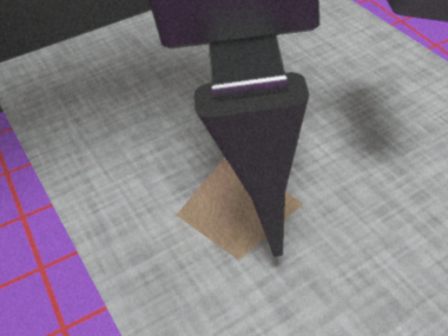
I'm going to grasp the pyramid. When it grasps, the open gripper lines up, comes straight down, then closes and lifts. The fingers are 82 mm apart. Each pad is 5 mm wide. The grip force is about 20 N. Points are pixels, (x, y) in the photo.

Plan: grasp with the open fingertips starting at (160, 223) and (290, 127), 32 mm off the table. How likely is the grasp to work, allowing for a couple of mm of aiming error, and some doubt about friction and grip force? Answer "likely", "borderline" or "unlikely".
borderline
